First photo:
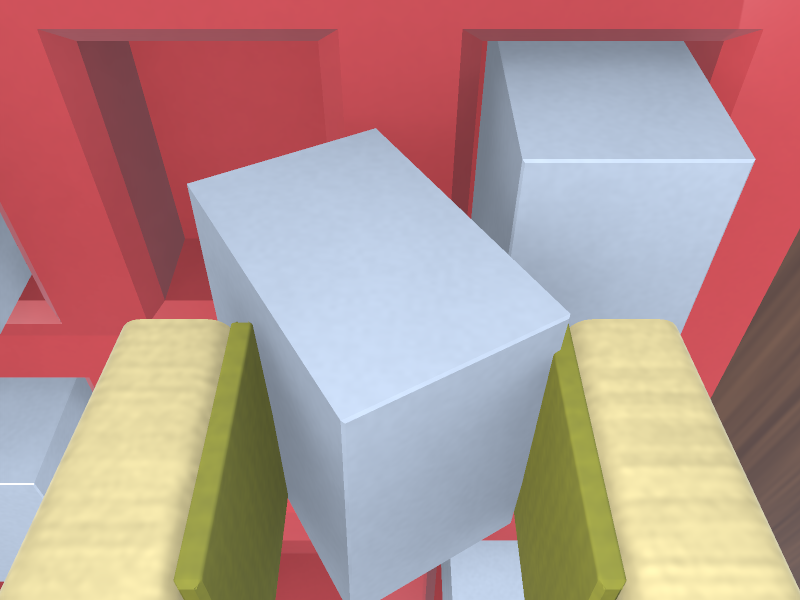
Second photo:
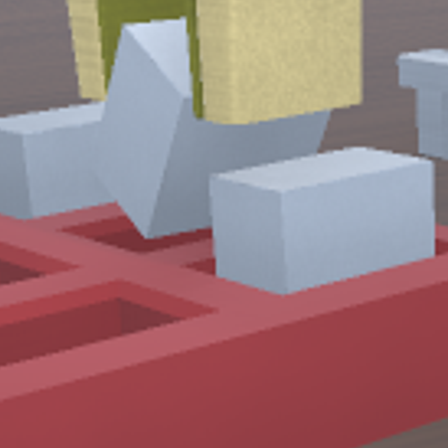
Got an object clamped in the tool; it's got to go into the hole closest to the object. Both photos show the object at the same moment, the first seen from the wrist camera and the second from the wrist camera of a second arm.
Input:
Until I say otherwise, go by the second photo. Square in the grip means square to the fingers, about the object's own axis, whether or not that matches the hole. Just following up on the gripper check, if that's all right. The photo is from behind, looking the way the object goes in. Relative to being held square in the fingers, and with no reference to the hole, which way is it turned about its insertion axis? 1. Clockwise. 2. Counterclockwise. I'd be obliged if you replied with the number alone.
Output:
1
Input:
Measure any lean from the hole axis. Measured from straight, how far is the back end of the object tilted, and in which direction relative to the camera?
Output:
26.7°, toward the camera
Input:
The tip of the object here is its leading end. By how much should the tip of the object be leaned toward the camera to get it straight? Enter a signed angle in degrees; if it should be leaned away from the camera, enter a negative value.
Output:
26.7°
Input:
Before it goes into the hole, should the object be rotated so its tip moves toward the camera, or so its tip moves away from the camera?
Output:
It should be rotated so its tip moves toward the camera.
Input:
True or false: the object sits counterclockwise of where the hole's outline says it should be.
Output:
False.
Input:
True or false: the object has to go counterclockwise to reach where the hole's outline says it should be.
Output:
True.
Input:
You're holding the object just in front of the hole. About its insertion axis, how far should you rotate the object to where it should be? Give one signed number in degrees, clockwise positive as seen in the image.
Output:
-1.8°
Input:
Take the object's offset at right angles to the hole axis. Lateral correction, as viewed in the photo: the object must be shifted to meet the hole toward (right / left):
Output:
Left
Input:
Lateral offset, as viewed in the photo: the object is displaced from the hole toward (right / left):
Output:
Right
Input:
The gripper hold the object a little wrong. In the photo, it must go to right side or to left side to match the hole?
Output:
Left side
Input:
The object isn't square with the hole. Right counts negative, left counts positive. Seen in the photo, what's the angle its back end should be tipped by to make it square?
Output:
16.5°
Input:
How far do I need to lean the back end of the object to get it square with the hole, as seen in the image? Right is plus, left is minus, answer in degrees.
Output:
-16.5°
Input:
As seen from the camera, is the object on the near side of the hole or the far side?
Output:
near
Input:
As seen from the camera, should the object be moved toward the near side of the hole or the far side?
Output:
far
